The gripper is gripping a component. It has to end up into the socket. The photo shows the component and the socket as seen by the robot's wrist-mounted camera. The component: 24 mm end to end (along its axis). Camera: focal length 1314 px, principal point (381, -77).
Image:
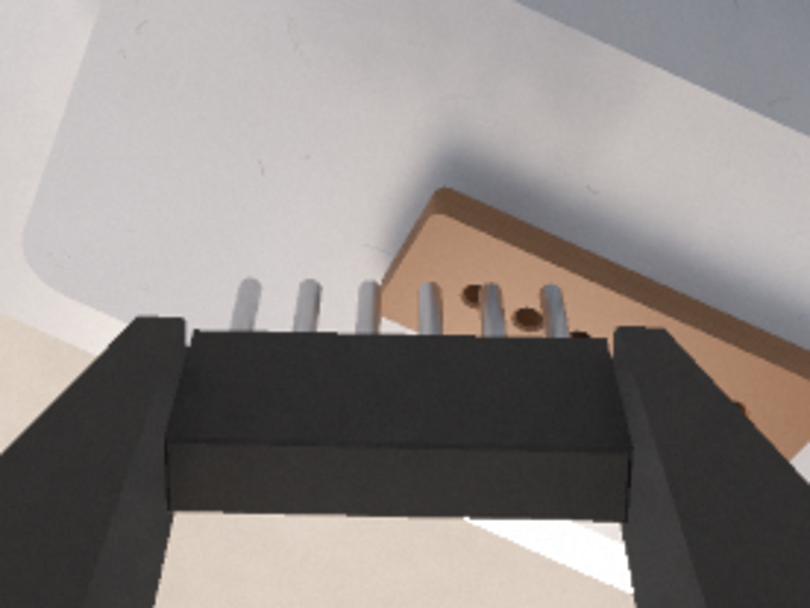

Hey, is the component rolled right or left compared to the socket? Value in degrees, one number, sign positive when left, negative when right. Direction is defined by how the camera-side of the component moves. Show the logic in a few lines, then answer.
Across its leading end, its midline runs from (242, 287) to (558, 294)
Matched to the socket, that would run from (253, 232) to (543, 348)
So it's rolled about 23° left
=> 23

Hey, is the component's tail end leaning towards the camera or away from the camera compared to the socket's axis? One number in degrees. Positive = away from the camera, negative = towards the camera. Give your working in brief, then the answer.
If it were straight, the component would be seen about 48° from end-on
It's seen about 32° from end-on
Its tail end leans 48 - 32 = 16° towards the camera, so its leading end points away from the camera
=> -16

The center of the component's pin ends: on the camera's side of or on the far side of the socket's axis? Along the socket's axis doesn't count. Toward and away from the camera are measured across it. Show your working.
Leading end at (400, 291), socket at (604, 354)
Gap along the axis ≈ 5.8 mm
Pushed straight in, it lands at (412, 242)
Its miss has a component of 71.8 px towards the camera
Scale that way ≈ 7.84 px/mm
Offset = 71.8 / 7.84 = 9.2 mm
=> camera's side

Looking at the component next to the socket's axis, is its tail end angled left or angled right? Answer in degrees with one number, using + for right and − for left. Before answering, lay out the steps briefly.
Leading end at (400, 291)
20 mm back along its center line: (397, 448)
If it were straight, that would be at (346, 498)
The difference has a component of 45.1 px right
At about 14.09 px/mm, that's 45.1 / 14.09 = 3.2 mm
Its tail end leans asin(3.2 / 20) = 9° that way, so its leading end points left
=> 9

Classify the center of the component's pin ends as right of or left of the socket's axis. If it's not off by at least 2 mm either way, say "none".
left

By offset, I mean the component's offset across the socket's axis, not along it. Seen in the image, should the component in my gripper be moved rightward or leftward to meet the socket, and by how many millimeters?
Rightward, 18.3 mm

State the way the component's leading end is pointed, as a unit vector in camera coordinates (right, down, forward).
[0.02, -0.28, 0.96]

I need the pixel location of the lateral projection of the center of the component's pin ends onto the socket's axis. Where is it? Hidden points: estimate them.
(600, 407)
